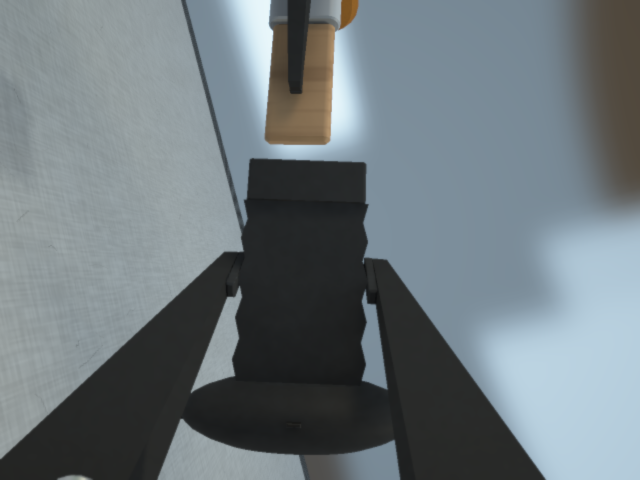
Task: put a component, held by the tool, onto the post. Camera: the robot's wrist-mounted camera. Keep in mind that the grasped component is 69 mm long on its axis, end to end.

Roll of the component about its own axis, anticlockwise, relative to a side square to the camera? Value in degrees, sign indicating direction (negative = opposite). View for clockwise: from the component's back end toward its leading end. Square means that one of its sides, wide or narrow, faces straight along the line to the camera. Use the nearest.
2
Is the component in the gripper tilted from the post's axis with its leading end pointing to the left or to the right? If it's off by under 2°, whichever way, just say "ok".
ok
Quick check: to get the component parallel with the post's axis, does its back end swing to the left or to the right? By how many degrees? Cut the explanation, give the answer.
1° left
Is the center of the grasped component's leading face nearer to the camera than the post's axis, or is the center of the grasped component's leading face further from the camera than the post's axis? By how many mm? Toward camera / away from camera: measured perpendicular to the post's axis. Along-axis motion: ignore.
25 mm nearer
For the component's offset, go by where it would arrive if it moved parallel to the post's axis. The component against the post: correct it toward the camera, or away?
away
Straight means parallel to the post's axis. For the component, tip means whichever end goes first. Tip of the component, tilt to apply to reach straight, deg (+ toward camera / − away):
-3°
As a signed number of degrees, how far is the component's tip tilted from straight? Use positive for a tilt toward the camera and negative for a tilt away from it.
+3°
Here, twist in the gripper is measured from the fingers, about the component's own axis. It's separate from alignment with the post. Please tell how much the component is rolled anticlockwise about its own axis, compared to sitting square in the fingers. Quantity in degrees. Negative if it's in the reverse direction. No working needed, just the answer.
0
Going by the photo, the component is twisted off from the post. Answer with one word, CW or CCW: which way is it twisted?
CW
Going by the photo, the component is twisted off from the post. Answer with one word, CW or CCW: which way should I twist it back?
CCW
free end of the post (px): (297, 143)
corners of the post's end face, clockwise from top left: (267, 141), (325, 141), (326, 145), (269, 144)
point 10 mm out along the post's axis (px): (295, 170)
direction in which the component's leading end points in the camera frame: [0.04, -0.98, 0.19]
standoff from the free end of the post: 19 mm
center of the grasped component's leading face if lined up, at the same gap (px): (293, 197)
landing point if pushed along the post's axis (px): (312, 103)
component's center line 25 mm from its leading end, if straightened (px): (303, 260)
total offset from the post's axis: 25 mm
